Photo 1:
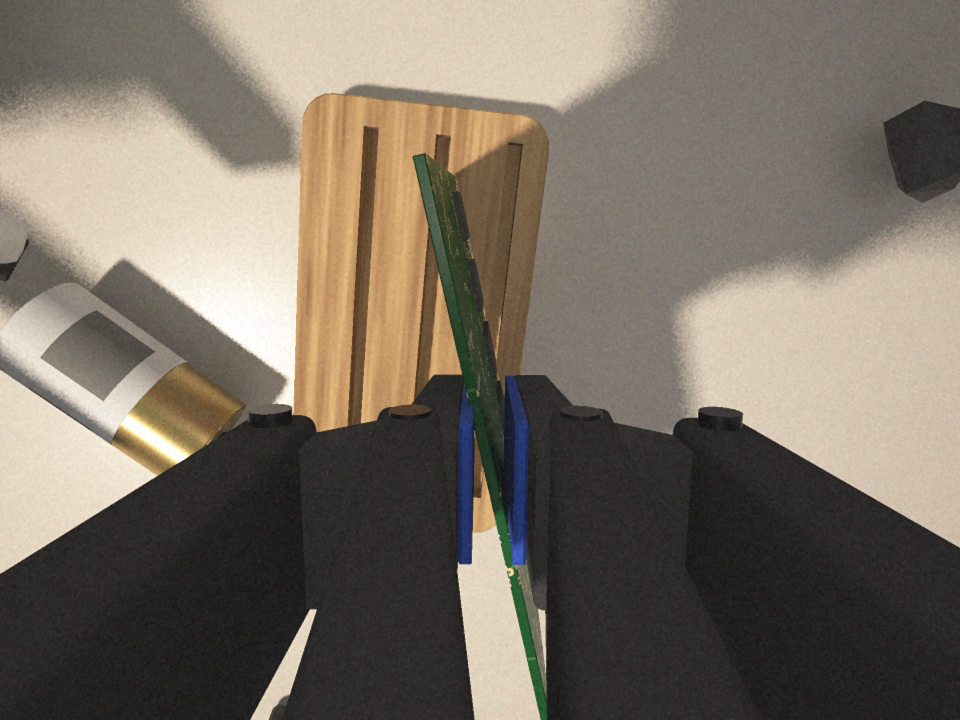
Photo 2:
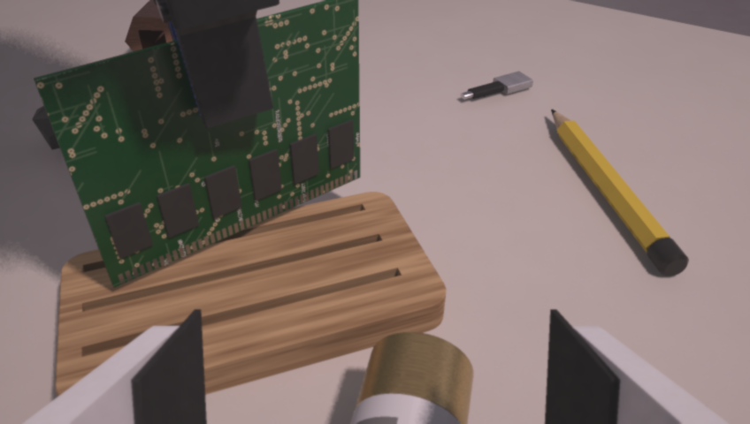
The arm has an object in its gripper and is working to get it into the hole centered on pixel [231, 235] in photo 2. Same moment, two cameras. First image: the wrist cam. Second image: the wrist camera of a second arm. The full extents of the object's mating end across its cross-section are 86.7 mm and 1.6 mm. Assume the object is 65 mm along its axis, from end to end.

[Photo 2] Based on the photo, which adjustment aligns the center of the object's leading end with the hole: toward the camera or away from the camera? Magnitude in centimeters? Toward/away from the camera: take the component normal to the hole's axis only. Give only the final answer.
0.0 cm
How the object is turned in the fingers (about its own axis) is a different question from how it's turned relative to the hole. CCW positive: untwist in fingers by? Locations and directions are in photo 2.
-12.3°
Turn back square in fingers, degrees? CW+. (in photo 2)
+12.3°
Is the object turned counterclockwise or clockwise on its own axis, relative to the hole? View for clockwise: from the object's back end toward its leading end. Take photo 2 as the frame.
counterclockwise
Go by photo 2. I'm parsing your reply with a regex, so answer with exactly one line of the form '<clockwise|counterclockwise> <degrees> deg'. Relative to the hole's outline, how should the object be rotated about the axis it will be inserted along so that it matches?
clockwise 18.1 deg
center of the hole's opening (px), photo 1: [493, 333]
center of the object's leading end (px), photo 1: [490, 359]
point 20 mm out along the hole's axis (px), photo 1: [494, 353]
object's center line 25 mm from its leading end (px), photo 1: [490, 390]
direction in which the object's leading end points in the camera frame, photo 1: [0.02, -0.25, 0.97]
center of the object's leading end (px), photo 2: [249, 225]
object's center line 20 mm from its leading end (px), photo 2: [240, 174]
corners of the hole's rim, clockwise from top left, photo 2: [84, 264], [361, 204], [364, 210], [84, 272]
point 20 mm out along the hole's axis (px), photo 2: [222, 185]
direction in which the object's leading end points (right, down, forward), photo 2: [-0.01, 0.77, 0.64]
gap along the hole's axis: 0.3 cm
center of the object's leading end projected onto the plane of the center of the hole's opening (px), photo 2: [250, 232]
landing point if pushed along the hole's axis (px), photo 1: [490, 356]
